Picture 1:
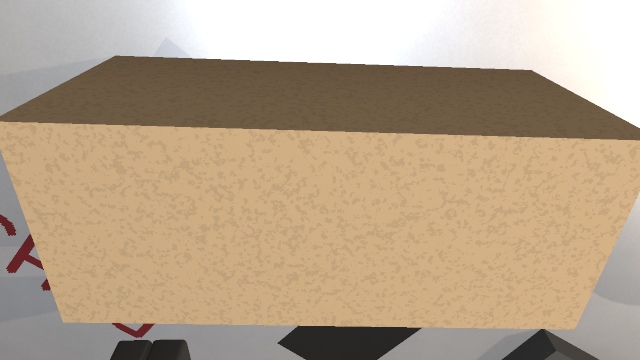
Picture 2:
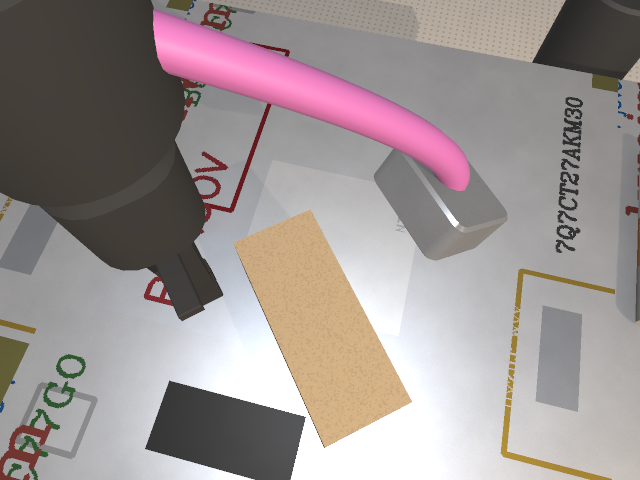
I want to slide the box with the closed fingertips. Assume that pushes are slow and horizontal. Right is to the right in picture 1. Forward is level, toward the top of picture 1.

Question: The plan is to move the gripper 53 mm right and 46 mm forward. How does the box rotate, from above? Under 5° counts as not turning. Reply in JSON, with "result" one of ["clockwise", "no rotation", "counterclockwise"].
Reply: {"result": "no rotation"}
